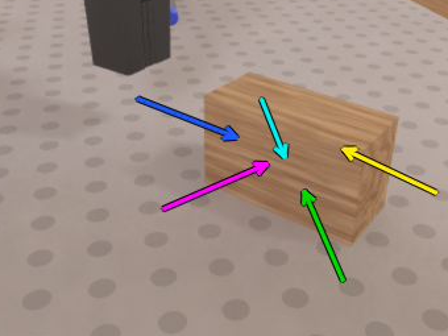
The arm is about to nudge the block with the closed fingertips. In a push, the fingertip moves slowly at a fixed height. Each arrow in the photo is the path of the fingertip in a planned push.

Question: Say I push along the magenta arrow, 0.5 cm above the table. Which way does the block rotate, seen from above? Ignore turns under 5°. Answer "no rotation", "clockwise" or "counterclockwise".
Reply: clockwise

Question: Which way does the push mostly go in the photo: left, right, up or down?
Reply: right

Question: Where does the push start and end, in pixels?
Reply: From (163, 208) to (266, 164)
